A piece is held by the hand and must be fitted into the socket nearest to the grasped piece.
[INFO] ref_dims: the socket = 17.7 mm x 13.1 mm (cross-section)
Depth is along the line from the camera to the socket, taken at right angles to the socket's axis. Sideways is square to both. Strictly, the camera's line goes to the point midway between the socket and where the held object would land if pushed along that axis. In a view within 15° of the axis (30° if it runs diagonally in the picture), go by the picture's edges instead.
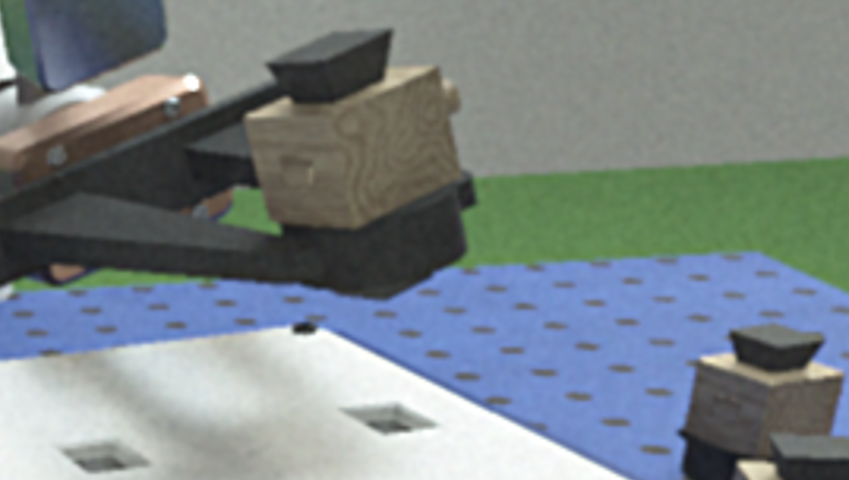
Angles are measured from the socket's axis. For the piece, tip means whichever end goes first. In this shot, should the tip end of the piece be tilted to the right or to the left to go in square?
It should be tilted to the left.
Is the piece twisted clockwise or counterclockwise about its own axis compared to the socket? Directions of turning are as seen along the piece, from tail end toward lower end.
Counterclockwise
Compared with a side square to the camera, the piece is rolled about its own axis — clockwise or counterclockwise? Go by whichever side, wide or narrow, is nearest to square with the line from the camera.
Counterclockwise
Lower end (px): (383, 287)
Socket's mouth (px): (390, 417)
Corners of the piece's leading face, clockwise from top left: (335, 295), (382, 272), (432, 278), (384, 302)
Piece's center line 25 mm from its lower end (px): (357, 174)
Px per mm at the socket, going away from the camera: 1.4
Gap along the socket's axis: 29.6 mm
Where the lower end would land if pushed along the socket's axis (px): (367, 420)
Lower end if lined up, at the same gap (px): (406, 284)
